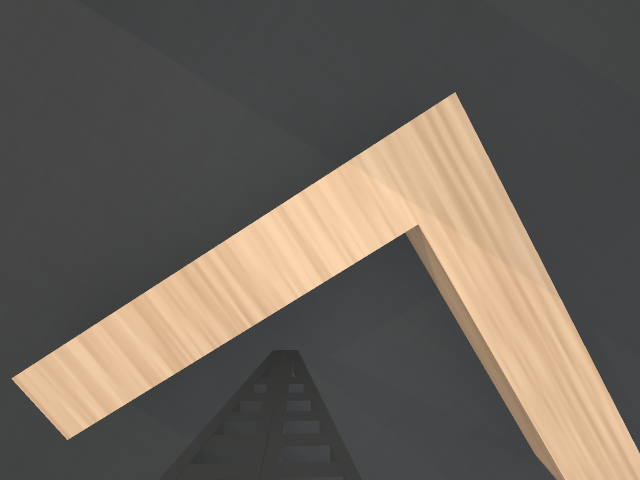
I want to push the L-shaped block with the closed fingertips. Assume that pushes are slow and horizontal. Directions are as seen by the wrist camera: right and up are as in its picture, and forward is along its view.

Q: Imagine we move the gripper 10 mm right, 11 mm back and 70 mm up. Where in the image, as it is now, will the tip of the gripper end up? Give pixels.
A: [313, 139]

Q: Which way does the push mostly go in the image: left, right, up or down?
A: up

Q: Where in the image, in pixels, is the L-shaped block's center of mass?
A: [372, 303]

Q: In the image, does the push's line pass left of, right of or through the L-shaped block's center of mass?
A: Left of it

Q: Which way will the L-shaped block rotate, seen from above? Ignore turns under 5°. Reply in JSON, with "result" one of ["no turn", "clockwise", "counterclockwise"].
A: {"result": "clockwise"}
